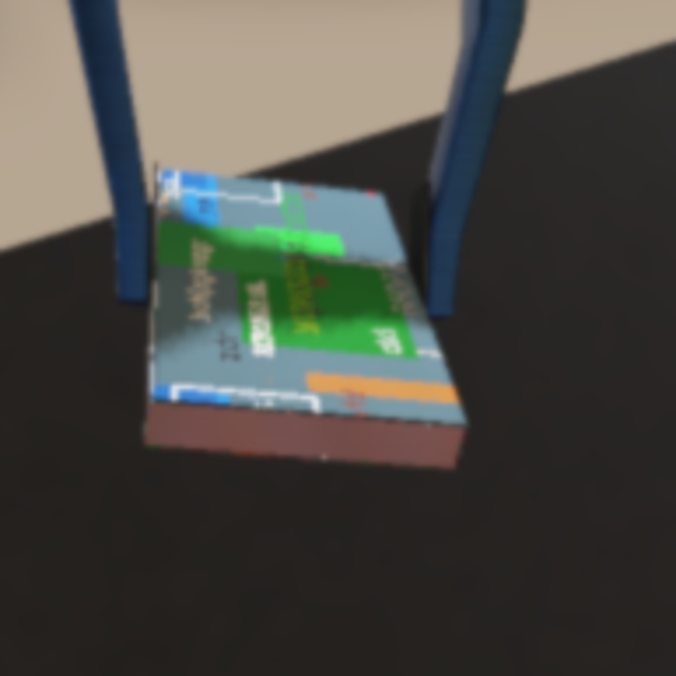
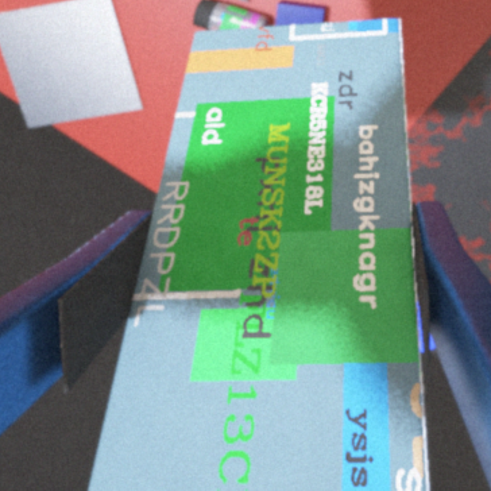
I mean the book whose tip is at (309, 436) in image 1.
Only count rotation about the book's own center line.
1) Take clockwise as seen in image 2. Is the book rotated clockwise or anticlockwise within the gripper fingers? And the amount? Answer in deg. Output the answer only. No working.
3° anticlockwise
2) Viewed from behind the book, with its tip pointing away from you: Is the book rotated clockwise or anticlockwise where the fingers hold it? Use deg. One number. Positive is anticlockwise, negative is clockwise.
3
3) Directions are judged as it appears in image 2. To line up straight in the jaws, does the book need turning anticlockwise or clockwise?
clockwise
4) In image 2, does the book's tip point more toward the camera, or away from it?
away
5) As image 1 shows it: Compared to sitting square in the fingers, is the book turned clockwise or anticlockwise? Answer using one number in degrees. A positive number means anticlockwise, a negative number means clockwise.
-3
